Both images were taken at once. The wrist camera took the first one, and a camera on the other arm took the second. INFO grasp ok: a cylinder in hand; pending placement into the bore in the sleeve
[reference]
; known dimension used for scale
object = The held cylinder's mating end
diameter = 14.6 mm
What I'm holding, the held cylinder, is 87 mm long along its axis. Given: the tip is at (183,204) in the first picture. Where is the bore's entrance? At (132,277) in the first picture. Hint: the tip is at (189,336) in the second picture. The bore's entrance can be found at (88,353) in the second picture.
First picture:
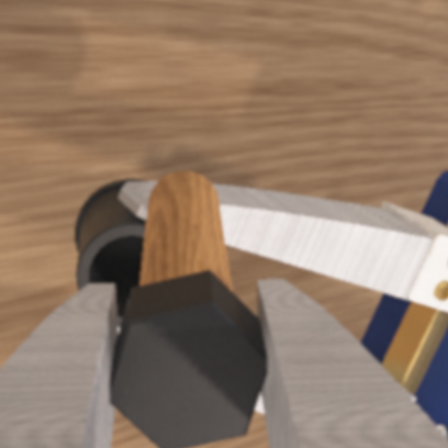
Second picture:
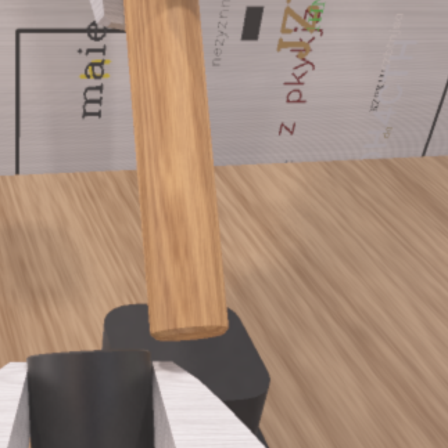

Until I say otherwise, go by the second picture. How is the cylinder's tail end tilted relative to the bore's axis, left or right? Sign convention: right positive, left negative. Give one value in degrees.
-1
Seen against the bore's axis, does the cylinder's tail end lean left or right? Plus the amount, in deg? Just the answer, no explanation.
left, 1°
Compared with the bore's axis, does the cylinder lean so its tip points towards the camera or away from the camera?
towards
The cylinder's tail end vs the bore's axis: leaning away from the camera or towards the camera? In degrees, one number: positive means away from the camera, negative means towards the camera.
3
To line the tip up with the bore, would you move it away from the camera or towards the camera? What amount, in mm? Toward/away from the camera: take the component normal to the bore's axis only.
away, 2.5 mm
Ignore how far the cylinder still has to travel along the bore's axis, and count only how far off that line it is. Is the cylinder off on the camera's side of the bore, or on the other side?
the camera's side
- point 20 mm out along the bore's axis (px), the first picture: (133,310)
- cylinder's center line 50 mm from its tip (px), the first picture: (185,285)
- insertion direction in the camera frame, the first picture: [-0.08, -0.31, 0.95]
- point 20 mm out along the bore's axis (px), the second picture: (83,249)
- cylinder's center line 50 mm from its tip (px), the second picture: (167,79)
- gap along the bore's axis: 2.1 mm
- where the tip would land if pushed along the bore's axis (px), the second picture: (190,347)
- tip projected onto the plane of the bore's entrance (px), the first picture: (183,202)
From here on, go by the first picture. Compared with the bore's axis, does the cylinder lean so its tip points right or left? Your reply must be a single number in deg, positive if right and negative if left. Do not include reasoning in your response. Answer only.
3
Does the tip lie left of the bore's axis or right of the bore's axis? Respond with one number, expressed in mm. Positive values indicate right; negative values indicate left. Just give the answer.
12.4
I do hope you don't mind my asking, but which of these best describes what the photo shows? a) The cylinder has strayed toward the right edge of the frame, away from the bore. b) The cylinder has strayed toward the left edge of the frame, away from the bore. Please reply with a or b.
a
